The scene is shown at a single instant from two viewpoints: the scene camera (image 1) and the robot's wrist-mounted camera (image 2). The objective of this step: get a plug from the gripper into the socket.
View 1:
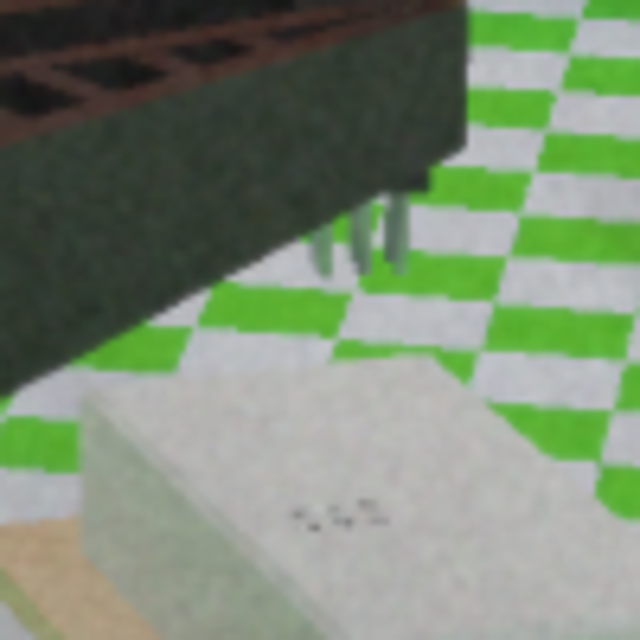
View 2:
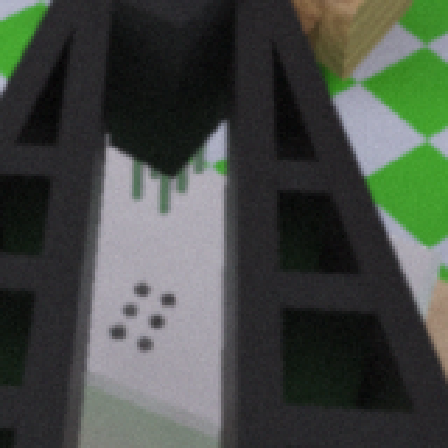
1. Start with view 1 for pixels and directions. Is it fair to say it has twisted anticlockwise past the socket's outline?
No
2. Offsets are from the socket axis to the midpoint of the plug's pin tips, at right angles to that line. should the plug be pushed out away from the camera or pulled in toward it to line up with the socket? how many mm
pushed out away from the camera, 1 mm
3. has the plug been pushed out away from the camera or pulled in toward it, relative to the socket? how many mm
pulled in toward the camera, 1 mm
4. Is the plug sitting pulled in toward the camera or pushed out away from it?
Pulled in toward the camera, 1 mm.
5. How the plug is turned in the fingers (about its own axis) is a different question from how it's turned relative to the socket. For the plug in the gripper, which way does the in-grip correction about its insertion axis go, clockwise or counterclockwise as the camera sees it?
counterclockwise
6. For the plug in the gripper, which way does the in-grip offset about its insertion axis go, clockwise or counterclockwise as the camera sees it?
clockwise
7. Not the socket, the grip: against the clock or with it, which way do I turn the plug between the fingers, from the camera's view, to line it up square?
against
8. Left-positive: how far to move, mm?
1 mm
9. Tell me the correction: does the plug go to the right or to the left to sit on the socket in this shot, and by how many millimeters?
To the left, 1 millimeter
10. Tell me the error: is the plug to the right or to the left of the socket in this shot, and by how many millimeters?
To the right, 1 millimeter
